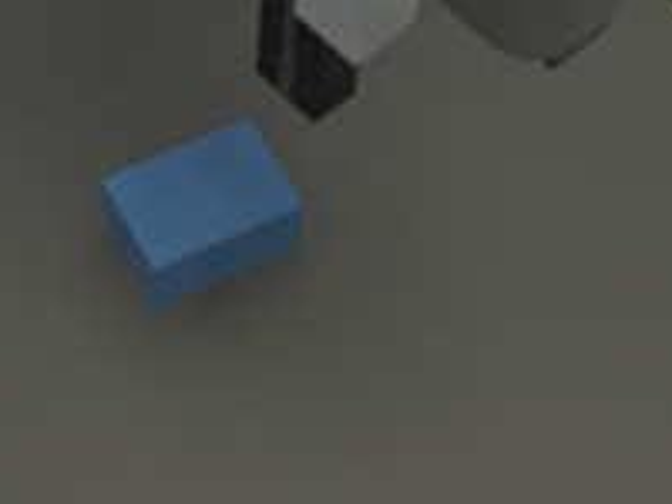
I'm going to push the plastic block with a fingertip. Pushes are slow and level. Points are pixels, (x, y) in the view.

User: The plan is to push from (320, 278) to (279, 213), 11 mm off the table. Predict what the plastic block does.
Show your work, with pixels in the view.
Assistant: In the view, it goes mostly up.
The center of mass is at (201, 213).
The push's line passes right of the center of mass.
Pushing up, right of the center of mass, turns it counterclockwise.
Answer: It slides, and turns counterclockwise by about 30° (seen from above).
